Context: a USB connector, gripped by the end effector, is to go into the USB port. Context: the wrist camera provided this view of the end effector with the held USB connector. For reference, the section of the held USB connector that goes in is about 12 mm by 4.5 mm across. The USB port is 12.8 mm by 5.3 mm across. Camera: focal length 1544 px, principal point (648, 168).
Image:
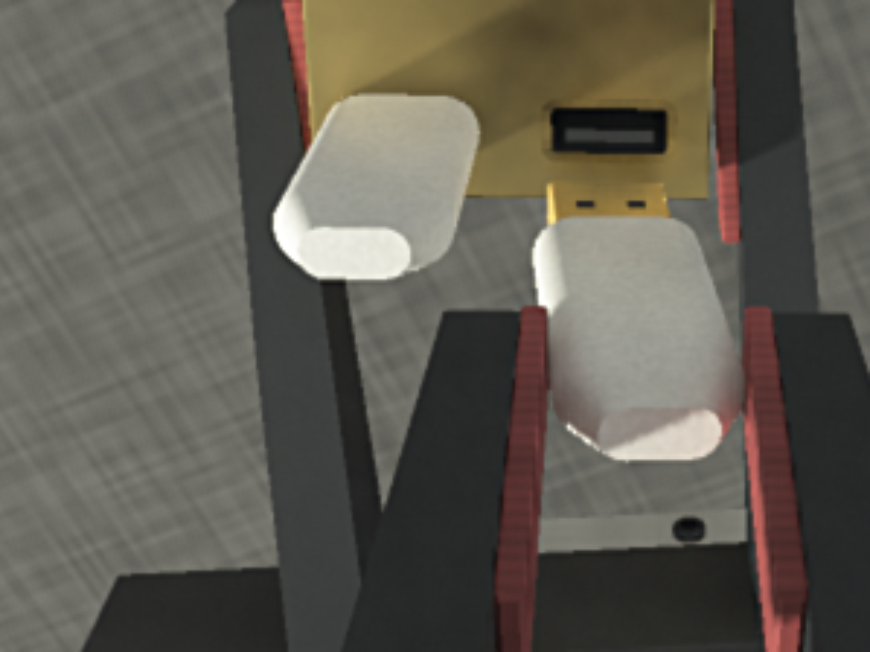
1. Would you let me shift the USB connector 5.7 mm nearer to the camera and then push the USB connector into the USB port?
Not yet. Tilt the USB connector's back end 7° to the left and 2° nearer to the camera, pivoting on its tip. Roll it 3° anticlockwise, as seen from its back end. Then make that move, and guide it straight in.
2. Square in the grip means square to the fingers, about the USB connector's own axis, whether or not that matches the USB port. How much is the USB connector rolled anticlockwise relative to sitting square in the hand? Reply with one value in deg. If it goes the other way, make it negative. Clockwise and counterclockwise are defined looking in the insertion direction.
-3
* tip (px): (604, 201)
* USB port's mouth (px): (609, 130)
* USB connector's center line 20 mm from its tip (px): (625, 289)
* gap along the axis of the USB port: 6.3 mm
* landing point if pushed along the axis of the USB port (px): (605, 179)
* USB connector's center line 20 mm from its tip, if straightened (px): (601, 281)
